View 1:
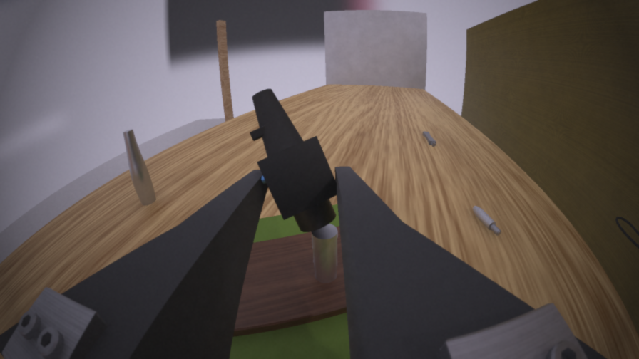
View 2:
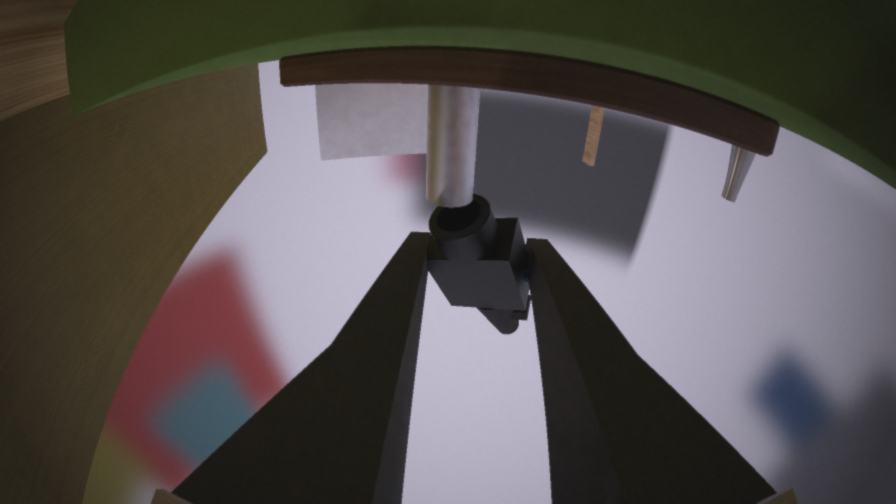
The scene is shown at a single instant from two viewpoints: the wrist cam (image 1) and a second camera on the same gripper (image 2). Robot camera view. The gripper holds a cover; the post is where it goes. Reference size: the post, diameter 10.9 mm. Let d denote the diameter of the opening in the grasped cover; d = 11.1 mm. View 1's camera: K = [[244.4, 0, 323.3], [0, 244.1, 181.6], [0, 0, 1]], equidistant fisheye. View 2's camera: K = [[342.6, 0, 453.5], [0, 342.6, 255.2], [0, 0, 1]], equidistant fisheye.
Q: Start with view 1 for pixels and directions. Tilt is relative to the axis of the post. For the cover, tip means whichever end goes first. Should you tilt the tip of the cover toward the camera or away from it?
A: away
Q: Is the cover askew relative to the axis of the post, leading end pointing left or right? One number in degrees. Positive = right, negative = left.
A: 21
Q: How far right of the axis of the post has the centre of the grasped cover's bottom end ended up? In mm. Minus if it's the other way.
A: -2
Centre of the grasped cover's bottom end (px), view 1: x=318, y=222
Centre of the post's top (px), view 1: x=324, y=230
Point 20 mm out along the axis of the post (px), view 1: x=323, y=188
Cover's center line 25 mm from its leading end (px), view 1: x=292, y=166
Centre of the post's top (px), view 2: x=449, y=197
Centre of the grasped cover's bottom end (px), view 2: x=458, y=214
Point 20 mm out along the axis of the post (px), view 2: x=446, y=267
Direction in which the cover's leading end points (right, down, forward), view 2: [-0.33, -0.62, -0.71]
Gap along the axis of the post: 4 mm
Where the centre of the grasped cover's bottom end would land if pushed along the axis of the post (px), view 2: x=459, y=197
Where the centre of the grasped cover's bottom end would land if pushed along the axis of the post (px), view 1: x=318, y=231
